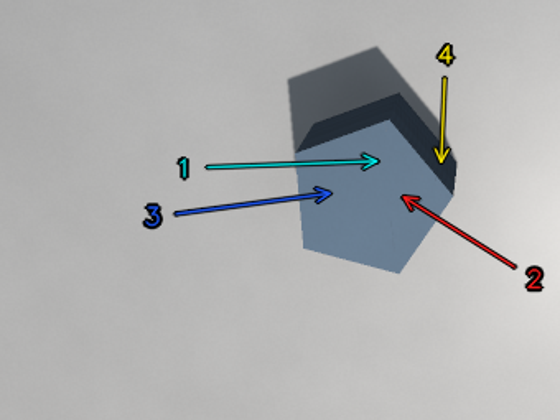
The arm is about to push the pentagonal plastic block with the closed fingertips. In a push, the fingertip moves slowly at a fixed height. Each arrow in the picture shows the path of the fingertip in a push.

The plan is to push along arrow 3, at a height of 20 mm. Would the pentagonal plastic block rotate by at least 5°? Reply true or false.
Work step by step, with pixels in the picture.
The push goes from (175, 213) to (329, 193).
In the picture, it goes mostly right.
The center of mass is at (374, 181). Projected to the push's height, it's at (371, 188).
The push's line passes through the center of mass.
Pushing right, through the center of mass, slides it with almost no turn.
Answer: false
